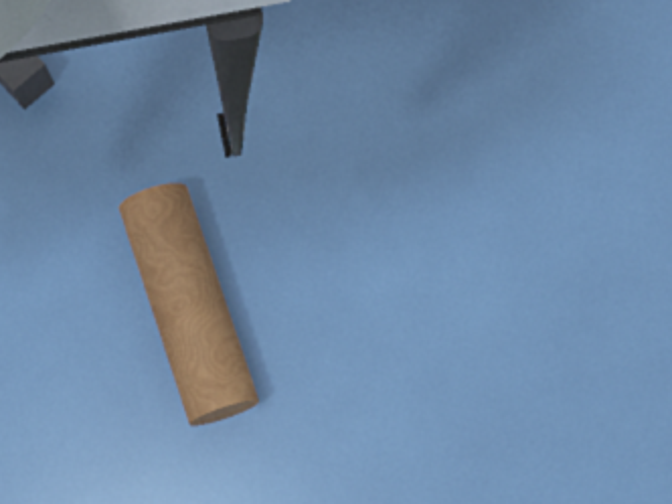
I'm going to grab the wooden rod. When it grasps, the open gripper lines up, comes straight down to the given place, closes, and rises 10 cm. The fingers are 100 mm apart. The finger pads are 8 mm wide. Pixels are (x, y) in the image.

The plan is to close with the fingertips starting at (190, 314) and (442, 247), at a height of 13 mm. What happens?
A finger hits the wooden rod on the way in.
